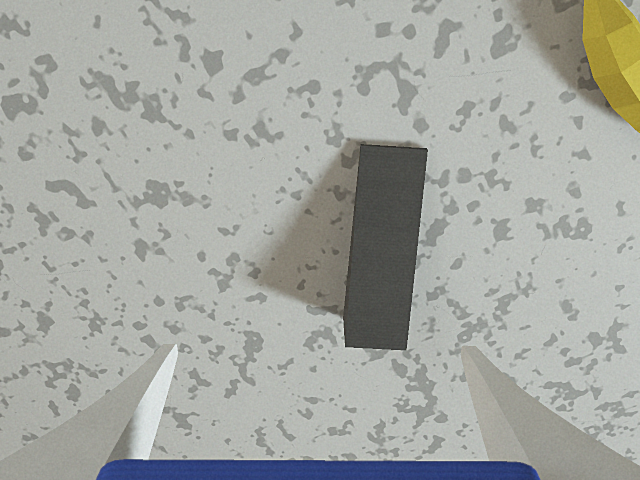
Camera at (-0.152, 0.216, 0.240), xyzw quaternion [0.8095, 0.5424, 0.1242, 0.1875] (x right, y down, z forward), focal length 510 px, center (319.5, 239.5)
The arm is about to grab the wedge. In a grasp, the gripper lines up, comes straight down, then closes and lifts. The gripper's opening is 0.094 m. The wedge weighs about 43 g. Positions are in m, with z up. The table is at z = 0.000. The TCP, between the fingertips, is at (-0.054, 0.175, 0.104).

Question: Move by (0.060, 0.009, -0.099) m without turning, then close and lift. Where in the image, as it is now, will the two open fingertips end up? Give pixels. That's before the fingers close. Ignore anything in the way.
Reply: (291, 310) and (462, 311)

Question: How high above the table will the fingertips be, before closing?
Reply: 0.005 m

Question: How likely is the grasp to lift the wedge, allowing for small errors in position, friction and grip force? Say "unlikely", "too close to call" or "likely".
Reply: likely
